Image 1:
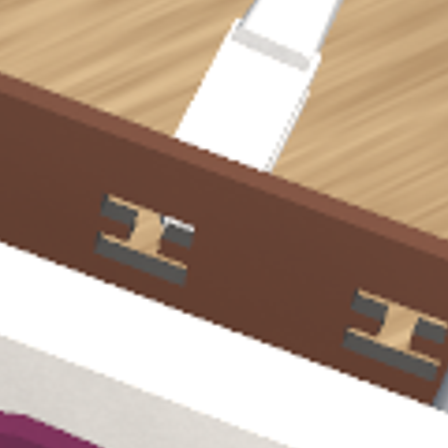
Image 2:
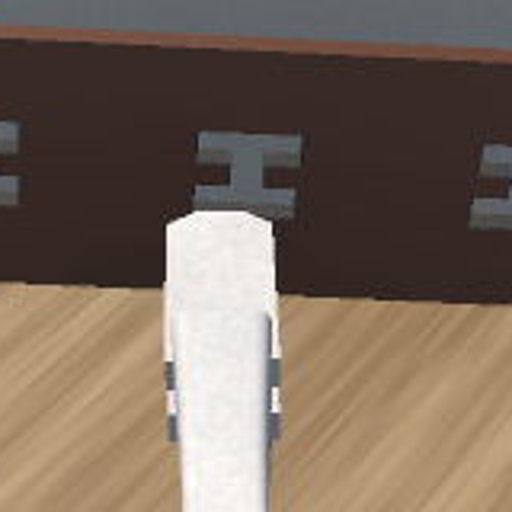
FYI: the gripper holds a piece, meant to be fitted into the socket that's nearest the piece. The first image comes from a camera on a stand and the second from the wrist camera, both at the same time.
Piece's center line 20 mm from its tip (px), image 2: x=222, y=376
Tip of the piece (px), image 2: x=219, y=229
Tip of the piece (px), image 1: x=186, y=224
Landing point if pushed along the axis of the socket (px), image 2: x=218, y=203
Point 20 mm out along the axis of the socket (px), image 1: x=225, y=83
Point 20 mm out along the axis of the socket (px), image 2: x=253, y=318
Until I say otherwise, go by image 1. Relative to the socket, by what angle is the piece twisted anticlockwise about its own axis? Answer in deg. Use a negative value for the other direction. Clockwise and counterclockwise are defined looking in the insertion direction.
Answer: 5
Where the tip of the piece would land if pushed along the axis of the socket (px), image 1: x=171, y=252
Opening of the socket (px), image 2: x=247, y=176
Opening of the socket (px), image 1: x=152, y=223
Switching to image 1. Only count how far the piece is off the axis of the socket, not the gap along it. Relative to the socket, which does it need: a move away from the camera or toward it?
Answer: toward
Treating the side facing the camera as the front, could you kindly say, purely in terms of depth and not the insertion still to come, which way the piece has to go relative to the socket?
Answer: Toward the front
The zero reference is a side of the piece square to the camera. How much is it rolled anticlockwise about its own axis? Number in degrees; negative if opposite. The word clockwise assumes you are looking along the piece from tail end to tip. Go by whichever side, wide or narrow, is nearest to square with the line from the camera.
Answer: -5
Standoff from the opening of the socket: 0.004 m
